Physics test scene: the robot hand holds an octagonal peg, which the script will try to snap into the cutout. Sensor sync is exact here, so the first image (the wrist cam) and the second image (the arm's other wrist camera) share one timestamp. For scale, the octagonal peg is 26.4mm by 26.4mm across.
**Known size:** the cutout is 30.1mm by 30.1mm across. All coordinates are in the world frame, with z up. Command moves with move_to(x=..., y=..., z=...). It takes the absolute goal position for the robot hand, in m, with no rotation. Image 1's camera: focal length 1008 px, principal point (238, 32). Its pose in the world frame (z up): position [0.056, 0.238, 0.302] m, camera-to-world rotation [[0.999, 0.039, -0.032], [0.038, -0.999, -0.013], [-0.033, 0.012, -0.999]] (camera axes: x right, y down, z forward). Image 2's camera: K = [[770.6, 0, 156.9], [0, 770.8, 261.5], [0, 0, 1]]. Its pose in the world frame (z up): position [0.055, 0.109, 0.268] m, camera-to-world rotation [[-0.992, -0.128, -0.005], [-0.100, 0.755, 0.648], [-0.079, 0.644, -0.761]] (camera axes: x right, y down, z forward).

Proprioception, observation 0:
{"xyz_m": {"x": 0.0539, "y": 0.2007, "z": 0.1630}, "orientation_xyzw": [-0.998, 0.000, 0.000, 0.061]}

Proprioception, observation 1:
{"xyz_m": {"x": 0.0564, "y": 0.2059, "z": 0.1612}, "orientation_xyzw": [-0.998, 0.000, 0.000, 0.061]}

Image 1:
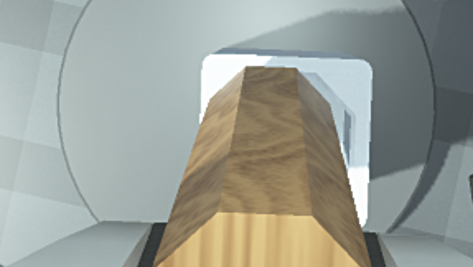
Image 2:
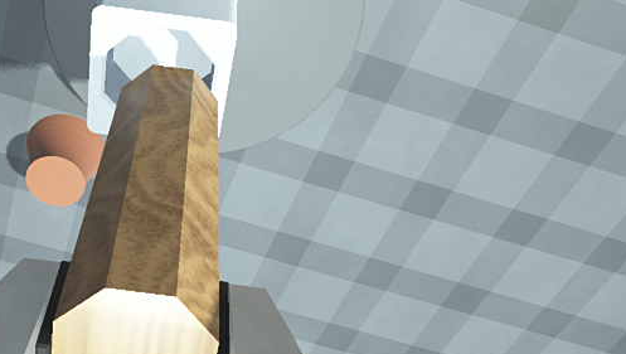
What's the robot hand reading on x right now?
0.0564 m
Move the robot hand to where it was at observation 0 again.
move_to(x=0.0539, y=0.2007, z=0.1630)
